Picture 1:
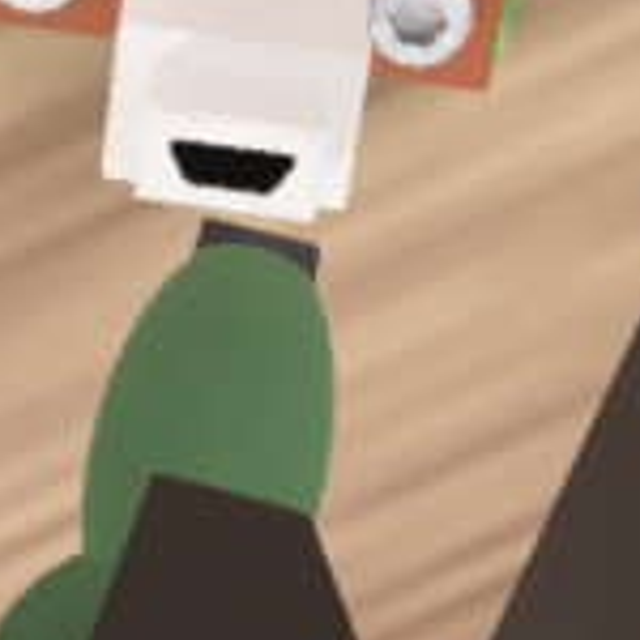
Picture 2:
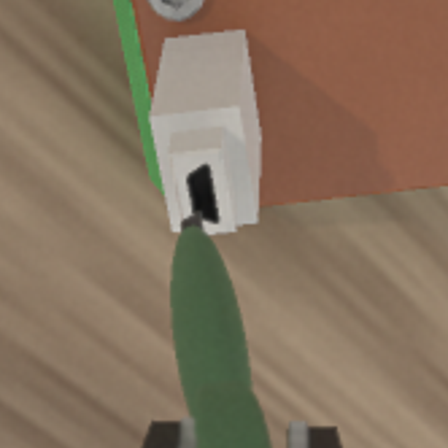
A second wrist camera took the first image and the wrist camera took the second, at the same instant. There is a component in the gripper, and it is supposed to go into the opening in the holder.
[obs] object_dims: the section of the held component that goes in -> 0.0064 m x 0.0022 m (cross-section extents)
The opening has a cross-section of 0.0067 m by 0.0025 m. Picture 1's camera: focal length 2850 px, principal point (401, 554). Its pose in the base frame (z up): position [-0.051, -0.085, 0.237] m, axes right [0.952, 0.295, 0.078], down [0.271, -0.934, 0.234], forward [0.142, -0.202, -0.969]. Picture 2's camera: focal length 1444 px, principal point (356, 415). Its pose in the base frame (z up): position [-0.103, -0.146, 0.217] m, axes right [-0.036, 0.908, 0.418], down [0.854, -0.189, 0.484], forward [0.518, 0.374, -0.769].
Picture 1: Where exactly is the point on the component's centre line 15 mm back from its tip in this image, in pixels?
(231, 363)
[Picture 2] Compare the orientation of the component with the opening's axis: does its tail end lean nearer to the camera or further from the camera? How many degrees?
nearer, 6.5 degrees
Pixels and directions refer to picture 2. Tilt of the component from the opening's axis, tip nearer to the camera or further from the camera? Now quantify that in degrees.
further, 6.5 degrees
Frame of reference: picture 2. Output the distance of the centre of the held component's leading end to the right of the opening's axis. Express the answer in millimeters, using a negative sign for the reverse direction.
-0.5
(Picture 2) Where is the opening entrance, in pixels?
(202, 195)
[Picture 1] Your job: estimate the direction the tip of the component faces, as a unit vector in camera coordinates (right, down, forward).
[0.04, -0.46, 0.89]
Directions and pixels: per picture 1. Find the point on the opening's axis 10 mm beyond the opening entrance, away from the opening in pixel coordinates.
(224, 262)
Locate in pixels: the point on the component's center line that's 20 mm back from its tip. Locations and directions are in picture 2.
(206, 323)
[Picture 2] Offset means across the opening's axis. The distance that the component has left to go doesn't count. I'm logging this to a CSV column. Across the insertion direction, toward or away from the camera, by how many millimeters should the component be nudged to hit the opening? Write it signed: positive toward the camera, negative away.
2.0
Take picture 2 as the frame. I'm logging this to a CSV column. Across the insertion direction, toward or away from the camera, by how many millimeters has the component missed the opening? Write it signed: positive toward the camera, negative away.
-2.0
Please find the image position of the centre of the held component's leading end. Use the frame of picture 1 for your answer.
(258, 248)
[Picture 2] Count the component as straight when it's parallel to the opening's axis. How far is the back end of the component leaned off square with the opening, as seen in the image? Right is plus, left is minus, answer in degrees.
6.2°
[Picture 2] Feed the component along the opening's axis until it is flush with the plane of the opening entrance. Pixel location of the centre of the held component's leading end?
(195, 211)
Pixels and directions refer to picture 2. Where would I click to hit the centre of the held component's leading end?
(192, 239)
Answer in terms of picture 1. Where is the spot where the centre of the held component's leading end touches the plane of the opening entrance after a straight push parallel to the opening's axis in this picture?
(261, 189)
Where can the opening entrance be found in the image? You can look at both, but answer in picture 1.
(230, 168)
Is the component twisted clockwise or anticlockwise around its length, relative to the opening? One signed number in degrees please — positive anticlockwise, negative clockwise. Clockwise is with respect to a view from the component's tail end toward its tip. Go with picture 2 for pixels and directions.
-4.7
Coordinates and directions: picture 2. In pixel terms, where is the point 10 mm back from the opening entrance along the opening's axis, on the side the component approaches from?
(197, 239)
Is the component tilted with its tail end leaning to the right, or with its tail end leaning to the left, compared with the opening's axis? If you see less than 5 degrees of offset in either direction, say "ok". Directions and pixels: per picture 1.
ok
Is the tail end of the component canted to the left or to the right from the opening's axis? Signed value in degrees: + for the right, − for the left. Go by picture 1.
-4.0
